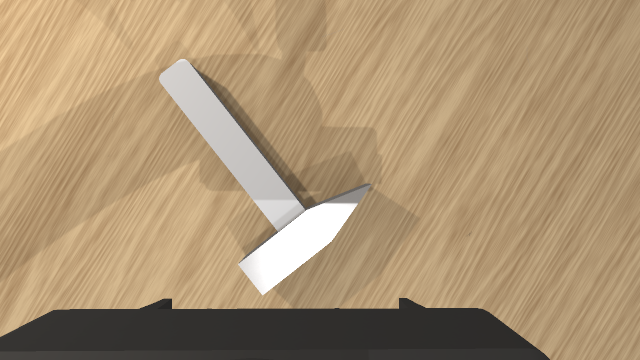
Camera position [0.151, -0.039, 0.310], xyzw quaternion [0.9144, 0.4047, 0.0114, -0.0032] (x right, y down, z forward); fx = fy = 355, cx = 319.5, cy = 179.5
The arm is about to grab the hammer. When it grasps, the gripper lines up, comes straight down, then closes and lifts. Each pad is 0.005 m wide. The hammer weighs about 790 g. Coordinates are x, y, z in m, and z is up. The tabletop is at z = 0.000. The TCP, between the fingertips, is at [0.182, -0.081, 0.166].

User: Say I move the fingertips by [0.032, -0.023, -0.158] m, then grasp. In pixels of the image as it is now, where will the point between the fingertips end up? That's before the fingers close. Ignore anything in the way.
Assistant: [304, 284]

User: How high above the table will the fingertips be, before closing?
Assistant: 0.007 m

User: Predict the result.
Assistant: It slips out as the fingers close.

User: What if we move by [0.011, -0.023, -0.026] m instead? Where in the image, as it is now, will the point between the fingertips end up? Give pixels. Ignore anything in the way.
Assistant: [270, 333]

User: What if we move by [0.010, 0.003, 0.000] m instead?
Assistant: [308, 315]

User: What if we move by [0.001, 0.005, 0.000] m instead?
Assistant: [297, 298]

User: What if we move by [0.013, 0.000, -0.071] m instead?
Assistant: [308, 278]

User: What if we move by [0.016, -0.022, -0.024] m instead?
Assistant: [277, 341]

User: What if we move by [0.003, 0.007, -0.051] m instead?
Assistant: [306, 267]

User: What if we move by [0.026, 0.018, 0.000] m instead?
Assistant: [361, 321]
